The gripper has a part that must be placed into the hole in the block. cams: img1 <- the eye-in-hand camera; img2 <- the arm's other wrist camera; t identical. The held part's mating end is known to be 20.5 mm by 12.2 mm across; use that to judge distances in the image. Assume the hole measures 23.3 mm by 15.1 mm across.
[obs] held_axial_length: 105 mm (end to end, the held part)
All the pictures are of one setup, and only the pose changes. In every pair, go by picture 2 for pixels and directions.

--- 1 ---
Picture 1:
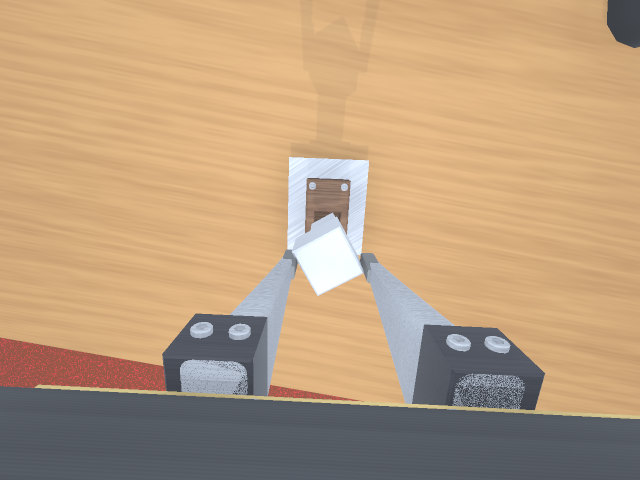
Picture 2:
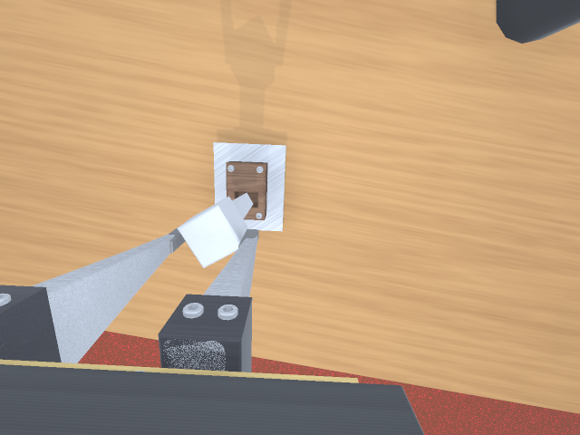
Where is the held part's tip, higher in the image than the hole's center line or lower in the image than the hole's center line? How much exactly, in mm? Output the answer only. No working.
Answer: higher, 0.3 mm
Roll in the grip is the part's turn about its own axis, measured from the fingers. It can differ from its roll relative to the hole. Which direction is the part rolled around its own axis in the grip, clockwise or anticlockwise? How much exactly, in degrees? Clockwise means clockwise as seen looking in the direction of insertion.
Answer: anticlockwise, 31°
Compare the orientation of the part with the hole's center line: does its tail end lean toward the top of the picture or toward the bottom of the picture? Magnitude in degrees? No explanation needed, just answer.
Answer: 0°
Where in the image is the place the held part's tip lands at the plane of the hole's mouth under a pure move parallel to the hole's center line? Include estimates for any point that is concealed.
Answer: [244, 199]

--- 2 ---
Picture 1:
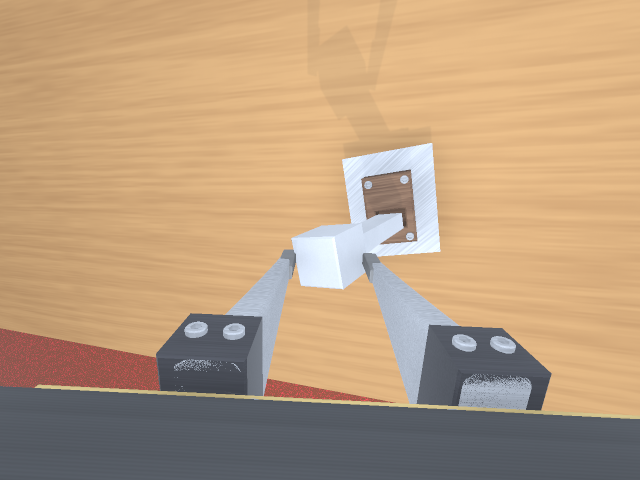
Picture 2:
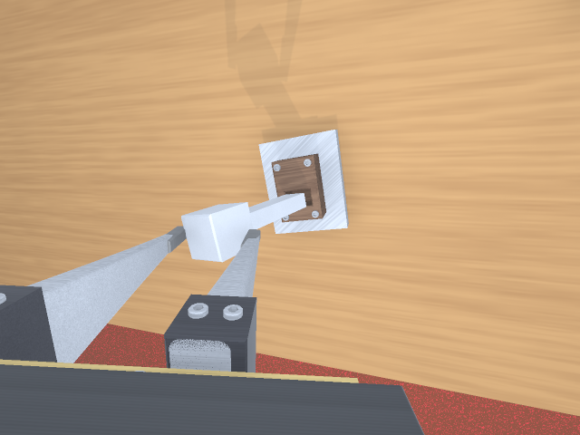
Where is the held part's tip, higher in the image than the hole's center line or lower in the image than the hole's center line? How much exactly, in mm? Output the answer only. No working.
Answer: higher, 0.6 mm
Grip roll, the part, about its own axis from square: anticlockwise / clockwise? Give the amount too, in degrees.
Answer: anticlockwise, 15°
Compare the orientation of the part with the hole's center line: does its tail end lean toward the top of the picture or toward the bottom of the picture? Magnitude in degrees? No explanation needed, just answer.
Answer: down, 2°
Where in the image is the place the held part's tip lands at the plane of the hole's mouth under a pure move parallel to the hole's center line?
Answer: [298, 198]

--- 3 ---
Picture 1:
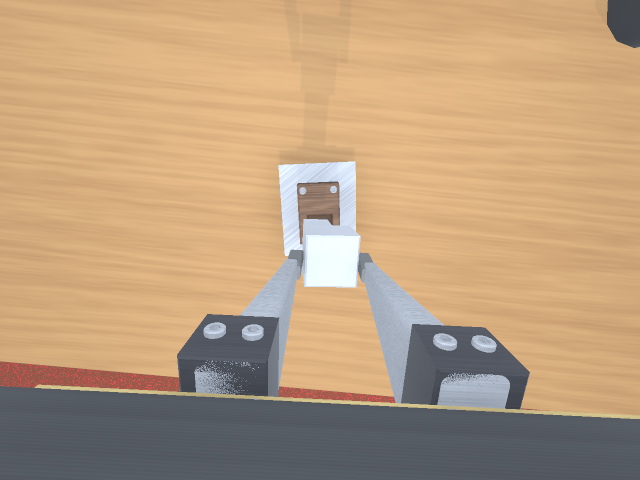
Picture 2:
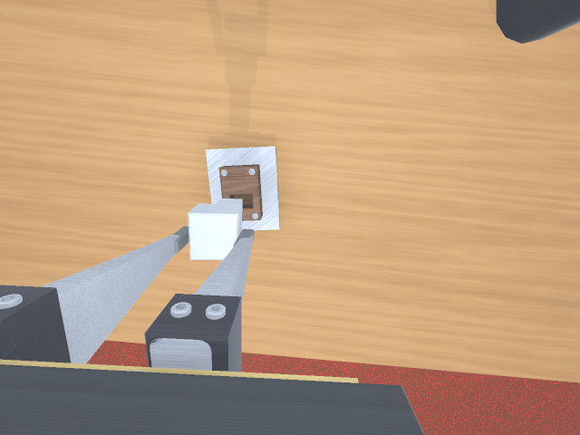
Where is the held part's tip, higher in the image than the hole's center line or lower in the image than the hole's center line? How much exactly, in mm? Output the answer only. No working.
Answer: higher, 2.6 mm
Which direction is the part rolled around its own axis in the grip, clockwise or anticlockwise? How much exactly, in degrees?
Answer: 0°
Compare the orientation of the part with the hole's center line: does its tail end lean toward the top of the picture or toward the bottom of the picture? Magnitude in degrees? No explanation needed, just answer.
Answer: up, 1°
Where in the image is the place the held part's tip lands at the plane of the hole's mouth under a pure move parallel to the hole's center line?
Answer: [236, 199]

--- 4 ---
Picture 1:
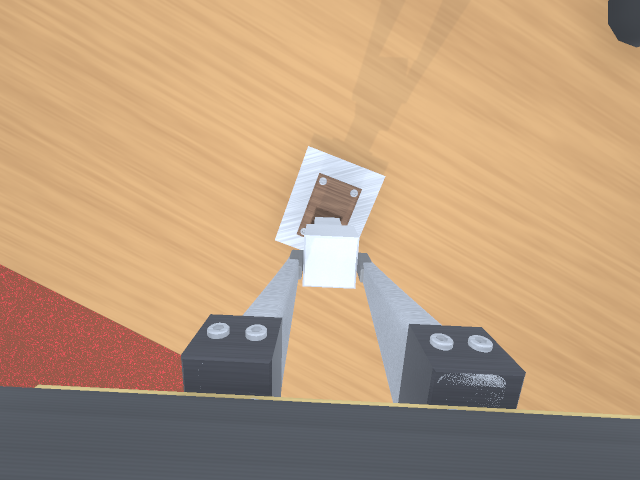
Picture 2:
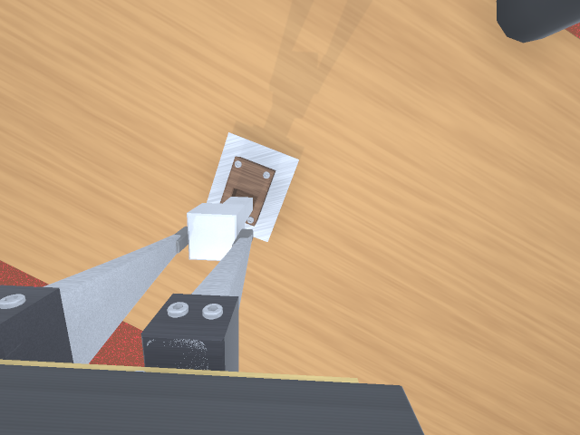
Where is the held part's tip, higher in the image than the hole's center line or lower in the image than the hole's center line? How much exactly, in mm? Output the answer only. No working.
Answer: lower, 1.9 mm
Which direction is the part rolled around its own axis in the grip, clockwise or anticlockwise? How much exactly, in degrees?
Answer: 0°
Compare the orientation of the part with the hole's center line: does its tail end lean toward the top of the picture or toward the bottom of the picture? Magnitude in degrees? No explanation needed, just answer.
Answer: down, 2°
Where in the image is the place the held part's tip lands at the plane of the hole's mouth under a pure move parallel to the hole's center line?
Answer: [243, 202]

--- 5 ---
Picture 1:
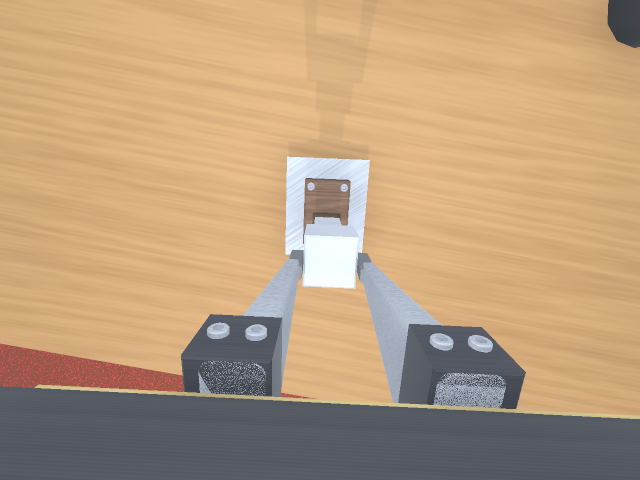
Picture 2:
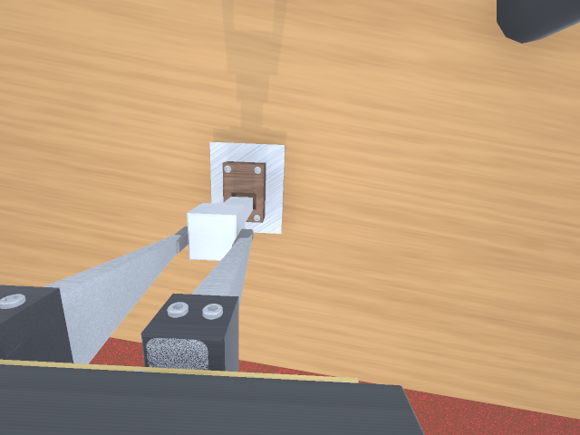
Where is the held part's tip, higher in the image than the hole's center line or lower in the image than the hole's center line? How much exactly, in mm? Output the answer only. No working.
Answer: 0.0 mm
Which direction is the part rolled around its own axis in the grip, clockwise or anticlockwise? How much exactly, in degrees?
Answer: 0°
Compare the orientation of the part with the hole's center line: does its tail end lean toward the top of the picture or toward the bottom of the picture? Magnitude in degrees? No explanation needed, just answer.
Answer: 0°
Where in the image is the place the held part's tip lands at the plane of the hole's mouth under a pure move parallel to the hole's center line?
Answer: [243, 201]

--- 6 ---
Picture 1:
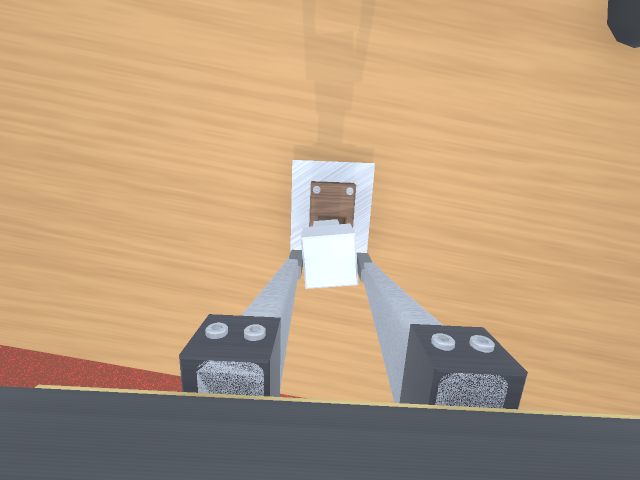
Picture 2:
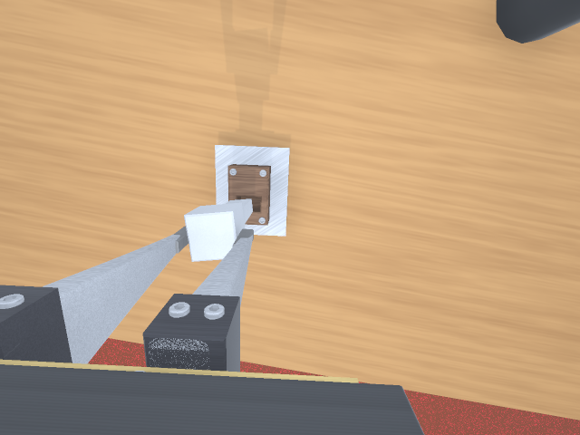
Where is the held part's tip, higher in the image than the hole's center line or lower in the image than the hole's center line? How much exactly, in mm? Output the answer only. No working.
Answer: higher, 0.4 mm
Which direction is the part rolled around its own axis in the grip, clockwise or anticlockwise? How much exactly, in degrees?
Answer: anticlockwise, 7°
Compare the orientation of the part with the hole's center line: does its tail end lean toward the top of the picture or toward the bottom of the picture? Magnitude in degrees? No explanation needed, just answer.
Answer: up, 2°
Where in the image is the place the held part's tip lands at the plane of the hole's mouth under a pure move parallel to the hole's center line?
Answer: [243, 203]
